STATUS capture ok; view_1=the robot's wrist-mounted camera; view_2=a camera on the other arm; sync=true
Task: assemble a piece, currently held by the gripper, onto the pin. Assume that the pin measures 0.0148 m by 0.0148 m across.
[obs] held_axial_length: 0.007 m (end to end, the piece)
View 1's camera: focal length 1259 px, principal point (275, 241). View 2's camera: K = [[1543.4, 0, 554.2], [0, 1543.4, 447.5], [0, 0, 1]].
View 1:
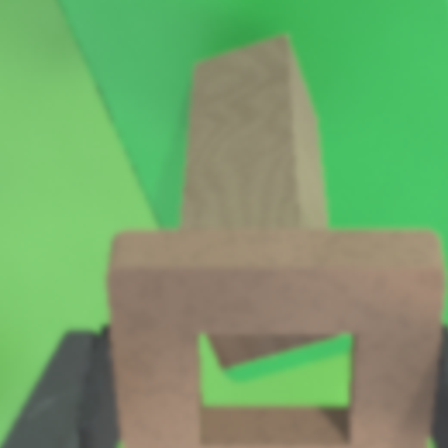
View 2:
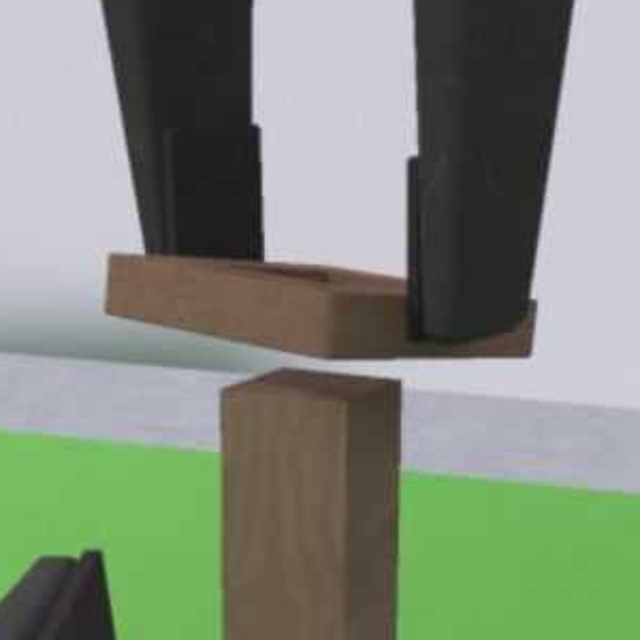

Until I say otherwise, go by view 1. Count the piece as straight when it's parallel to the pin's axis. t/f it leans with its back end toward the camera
false

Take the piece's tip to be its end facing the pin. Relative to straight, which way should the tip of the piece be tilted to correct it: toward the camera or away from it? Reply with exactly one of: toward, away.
away

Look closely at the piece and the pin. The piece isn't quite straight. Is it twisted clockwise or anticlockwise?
clockwise

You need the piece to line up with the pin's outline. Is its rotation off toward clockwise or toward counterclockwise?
It's off toward clockwise.

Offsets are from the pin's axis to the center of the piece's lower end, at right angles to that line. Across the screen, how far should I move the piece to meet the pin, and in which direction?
1.7 mm to the left

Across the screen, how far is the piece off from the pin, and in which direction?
1.7 mm to the right

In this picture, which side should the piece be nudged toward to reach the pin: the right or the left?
It should be nudged toward the left.

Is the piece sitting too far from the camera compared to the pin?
Yes
